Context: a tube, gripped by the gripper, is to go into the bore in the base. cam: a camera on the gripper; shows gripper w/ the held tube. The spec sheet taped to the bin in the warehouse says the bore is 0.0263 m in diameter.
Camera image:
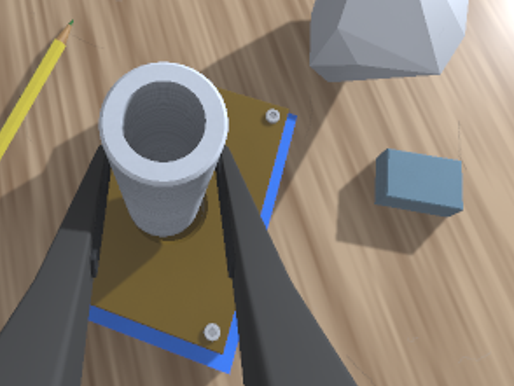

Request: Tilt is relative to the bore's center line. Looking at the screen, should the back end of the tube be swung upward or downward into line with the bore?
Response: upward

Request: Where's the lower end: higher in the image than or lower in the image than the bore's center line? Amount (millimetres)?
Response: 0 mm

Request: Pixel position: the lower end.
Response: [163, 199]

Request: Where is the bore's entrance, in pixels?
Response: [168, 204]

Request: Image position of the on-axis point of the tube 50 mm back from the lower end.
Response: [163, 169]

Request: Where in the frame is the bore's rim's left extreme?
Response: [133, 204]

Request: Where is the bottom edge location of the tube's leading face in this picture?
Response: [163, 236]

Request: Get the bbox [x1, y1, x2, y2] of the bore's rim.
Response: [133, 170, 203, 240]

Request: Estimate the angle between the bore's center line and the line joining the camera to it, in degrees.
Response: 12°

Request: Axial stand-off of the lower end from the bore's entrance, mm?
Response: Hard to tell from nearly end-on: probably 0 to 20 mm. A look from the side would help.

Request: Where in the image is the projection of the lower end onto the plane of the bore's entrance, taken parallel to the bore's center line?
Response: [163, 204]
